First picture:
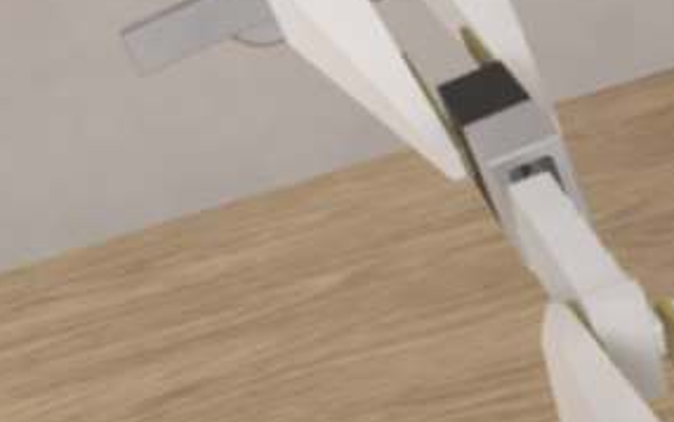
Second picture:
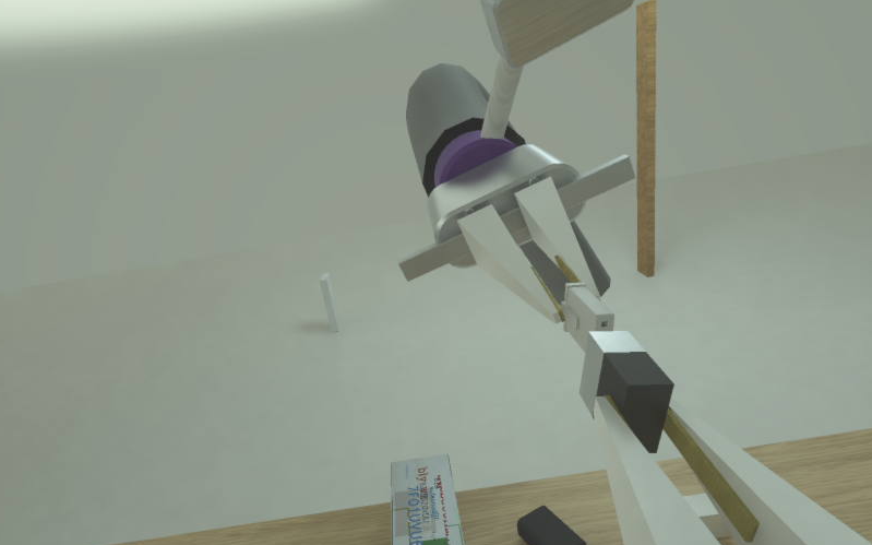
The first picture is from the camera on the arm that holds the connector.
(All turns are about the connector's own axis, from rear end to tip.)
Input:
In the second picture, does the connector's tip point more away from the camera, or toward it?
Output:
toward
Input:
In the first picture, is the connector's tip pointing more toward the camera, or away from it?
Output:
away
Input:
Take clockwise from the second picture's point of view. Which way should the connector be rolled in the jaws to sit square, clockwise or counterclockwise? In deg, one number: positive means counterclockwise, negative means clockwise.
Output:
22
